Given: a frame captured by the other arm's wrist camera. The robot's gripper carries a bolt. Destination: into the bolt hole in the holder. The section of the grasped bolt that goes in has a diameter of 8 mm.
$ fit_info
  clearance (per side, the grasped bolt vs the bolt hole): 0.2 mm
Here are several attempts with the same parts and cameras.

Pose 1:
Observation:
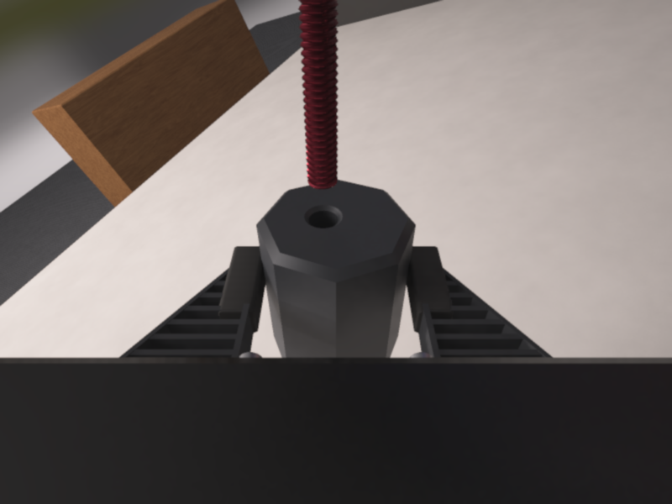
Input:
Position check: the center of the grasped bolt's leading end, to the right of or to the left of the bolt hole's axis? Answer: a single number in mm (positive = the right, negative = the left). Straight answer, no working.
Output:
0.0

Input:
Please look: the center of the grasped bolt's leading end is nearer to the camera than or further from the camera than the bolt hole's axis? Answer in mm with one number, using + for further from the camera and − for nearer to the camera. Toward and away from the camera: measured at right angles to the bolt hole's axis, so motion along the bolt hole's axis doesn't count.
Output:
0.0

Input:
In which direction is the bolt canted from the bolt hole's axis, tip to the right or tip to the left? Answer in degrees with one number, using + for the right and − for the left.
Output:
0

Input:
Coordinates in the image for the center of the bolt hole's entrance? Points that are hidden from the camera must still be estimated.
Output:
(323, 216)

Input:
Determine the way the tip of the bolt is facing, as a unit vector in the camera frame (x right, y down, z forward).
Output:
[0.00, 0.74, 0.67]

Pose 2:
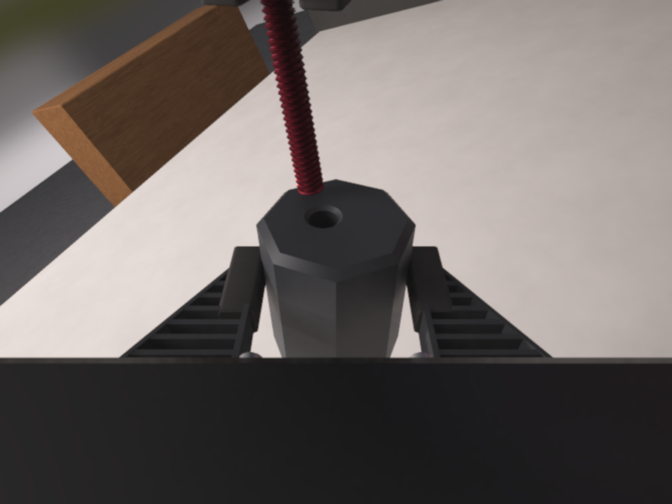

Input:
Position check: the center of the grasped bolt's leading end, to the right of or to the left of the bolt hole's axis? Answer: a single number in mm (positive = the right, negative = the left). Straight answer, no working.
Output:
-3.2

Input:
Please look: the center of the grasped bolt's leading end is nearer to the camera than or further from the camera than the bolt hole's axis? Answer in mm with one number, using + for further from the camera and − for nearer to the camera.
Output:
10.7

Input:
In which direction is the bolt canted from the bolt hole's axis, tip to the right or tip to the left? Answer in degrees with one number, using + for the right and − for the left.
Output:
7

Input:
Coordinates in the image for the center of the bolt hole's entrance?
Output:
(323, 216)

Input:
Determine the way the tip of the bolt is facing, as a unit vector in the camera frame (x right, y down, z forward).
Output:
[0.12, 0.79, 0.60]

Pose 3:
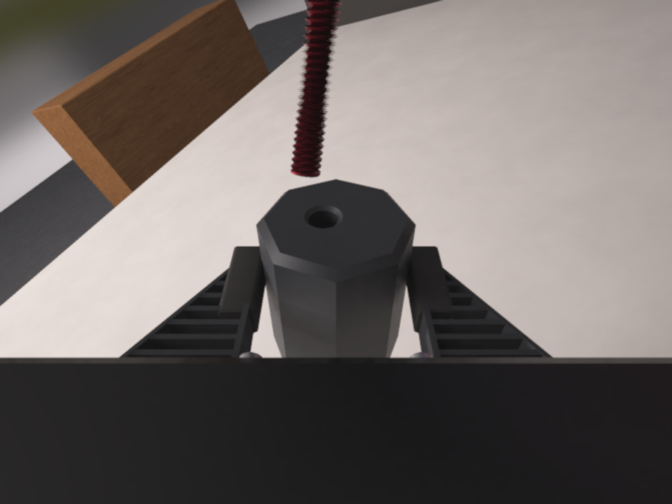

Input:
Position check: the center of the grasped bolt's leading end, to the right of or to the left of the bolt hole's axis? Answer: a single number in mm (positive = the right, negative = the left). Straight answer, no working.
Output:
-4.4

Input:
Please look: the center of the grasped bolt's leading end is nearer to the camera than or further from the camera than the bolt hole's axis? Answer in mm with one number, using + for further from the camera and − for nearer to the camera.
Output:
1.2

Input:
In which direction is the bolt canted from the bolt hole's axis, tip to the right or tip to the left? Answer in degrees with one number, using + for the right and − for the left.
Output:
-9

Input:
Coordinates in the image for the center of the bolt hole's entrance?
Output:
(323, 216)

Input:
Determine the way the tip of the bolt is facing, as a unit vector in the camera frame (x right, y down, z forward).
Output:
[-0.14, 0.91, 0.38]

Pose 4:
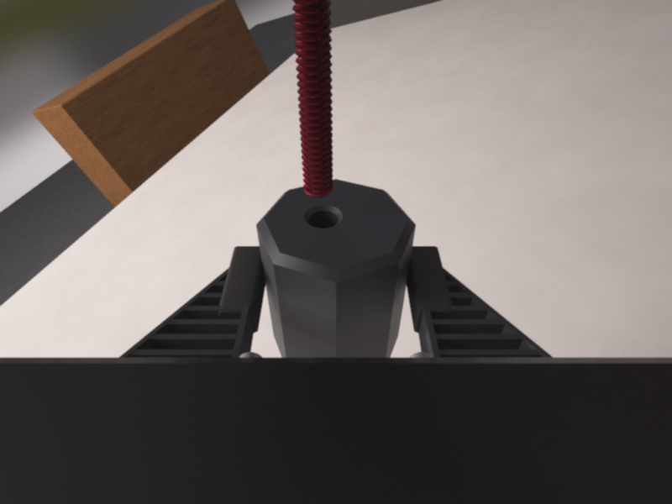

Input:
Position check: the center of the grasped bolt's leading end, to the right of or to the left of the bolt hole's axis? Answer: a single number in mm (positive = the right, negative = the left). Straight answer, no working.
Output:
-1.1

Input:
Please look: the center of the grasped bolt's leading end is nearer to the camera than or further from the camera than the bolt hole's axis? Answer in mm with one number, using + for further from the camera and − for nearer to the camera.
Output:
1.7

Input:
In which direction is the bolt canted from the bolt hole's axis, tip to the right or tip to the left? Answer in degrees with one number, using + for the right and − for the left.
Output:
0

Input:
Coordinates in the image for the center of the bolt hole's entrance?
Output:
(323, 216)

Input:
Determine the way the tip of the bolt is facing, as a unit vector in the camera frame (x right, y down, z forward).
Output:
[0.00, 0.74, 0.68]

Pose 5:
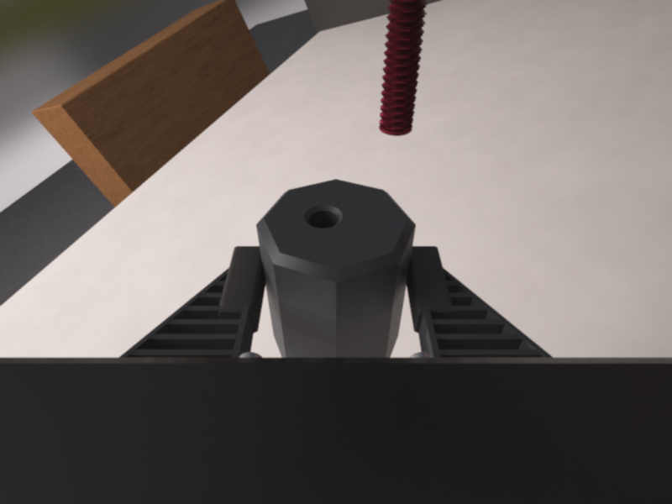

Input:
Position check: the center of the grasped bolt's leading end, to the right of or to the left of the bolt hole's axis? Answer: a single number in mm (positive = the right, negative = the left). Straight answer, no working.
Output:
17.3

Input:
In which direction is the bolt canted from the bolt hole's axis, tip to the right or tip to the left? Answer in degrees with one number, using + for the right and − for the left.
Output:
0

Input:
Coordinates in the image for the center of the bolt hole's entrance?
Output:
(323, 216)

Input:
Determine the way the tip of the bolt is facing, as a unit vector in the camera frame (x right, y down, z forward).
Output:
[-0.01, 0.78, 0.62]

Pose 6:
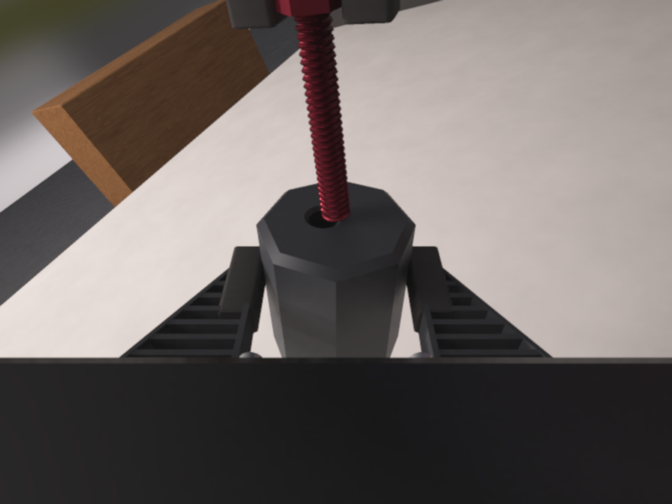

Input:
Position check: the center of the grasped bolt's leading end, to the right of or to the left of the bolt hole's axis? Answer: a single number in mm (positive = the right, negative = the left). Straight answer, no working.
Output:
3.5

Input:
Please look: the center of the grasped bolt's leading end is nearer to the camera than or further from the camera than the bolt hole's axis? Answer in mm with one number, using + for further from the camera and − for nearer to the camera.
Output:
-1.0

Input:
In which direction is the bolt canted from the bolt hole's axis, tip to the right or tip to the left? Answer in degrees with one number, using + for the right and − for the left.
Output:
5

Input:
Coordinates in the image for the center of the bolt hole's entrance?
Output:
(323, 216)

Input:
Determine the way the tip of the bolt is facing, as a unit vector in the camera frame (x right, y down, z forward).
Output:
[0.10, 0.76, 0.65]
